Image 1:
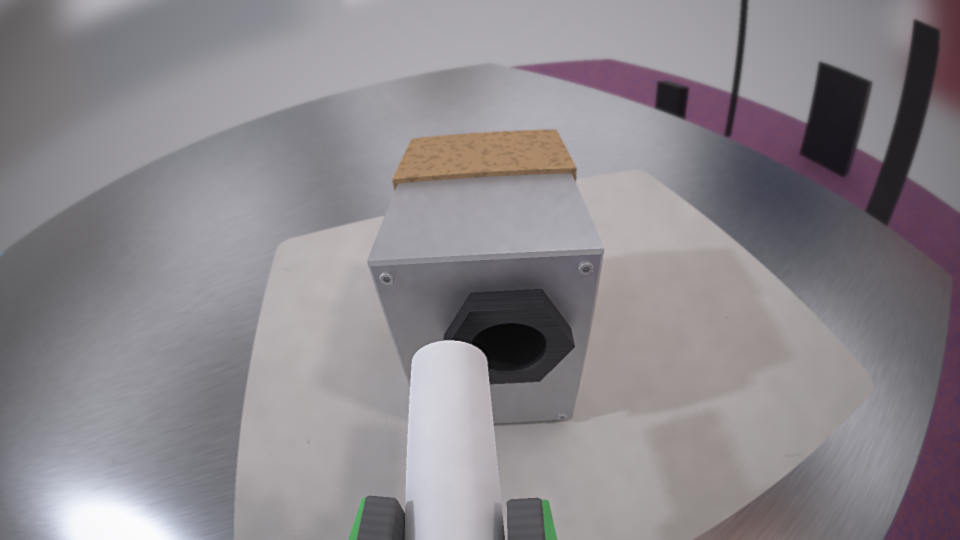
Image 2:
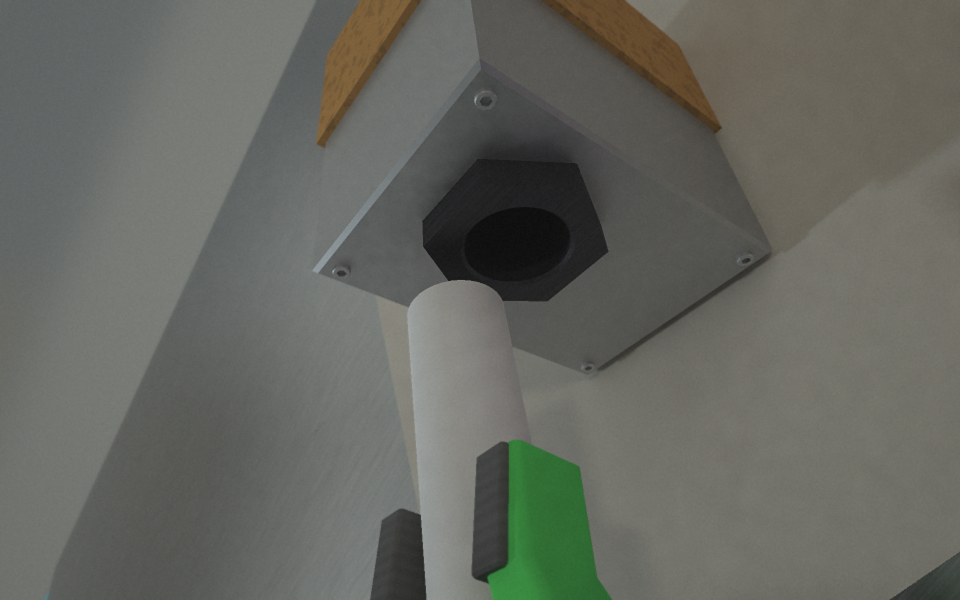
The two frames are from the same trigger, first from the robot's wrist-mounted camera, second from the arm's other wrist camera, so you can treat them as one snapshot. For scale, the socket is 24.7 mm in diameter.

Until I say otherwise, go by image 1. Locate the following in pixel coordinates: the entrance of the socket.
x=508, y=350

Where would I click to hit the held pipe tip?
x=449, y=365

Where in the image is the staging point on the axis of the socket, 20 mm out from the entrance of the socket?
x=511, y=403

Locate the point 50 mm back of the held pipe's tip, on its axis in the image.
x=454, y=531

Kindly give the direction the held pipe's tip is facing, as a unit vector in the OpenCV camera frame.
[-0.07, -0.62, 0.78]

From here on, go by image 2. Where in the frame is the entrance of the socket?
x=517, y=249

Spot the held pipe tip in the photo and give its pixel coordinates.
x=456, y=314

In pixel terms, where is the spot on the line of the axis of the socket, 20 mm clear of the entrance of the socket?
x=529, y=318

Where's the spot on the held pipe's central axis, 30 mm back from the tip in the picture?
x=471, y=425

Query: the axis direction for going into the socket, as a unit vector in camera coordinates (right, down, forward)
[-0.08, -0.78, 0.63]

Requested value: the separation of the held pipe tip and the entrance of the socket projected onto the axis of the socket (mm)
9 mm

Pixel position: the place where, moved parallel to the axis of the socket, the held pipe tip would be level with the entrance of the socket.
x=453, y=284

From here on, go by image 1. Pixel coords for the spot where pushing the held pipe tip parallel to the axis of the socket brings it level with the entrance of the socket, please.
x=451, y=342

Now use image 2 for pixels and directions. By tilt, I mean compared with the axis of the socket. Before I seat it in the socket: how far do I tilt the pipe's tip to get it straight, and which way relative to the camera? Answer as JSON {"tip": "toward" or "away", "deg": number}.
{"tip": "toward", "deg": 3.1}

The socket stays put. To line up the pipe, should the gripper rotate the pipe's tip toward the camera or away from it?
Rotate the tip 3.1° toward the camera.

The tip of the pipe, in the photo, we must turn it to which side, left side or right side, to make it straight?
right

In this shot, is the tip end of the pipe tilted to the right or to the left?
It's tilted to the left.

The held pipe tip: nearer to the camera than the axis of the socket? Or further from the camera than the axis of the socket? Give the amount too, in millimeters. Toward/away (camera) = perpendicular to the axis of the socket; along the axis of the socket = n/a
Further, 10 mm

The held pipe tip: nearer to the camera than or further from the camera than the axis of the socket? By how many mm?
Further, 10 mm

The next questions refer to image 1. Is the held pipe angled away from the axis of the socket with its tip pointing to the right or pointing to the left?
Left

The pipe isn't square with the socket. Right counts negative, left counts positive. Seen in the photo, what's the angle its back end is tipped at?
-4.2°
